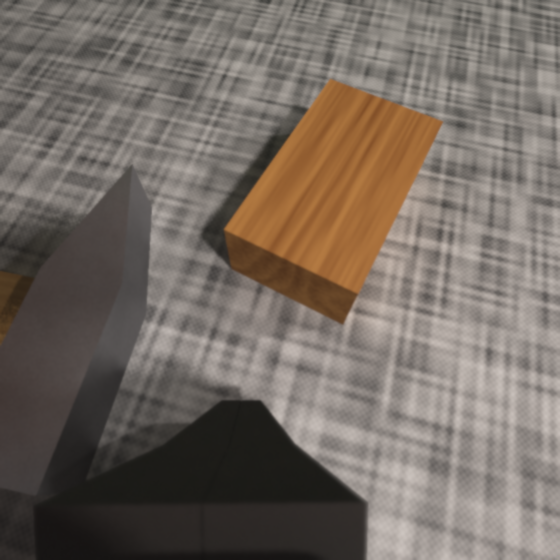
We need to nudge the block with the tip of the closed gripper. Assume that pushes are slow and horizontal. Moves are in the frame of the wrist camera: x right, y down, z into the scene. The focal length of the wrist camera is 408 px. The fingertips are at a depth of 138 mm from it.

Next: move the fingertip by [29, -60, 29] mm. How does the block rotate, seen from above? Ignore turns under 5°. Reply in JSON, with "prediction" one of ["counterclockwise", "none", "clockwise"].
{"prediction": "none"}
